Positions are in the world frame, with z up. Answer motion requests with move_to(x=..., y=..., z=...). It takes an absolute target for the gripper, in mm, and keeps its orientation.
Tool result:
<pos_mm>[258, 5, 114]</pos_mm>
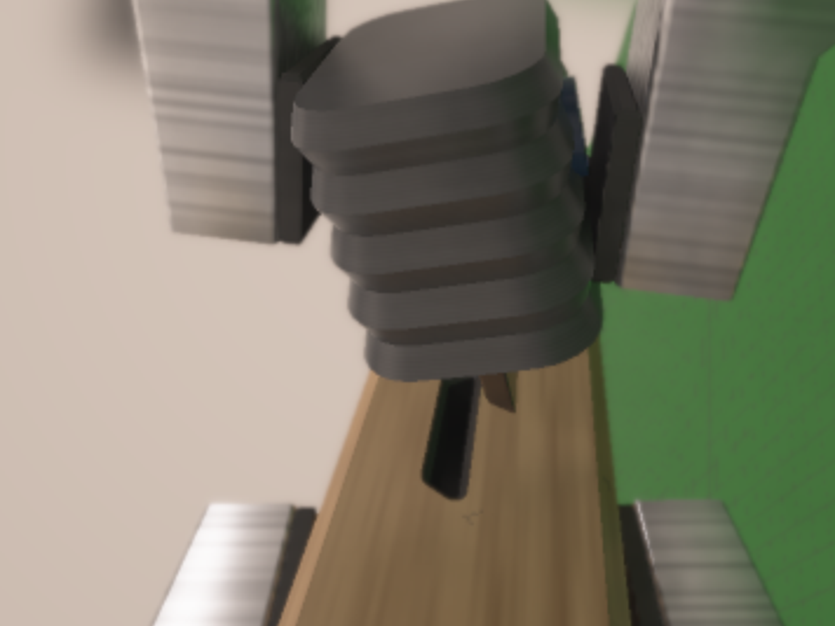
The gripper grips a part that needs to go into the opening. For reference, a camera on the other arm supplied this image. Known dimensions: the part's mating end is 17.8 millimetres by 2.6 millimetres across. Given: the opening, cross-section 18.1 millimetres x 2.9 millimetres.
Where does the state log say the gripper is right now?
[258, 5, 114]
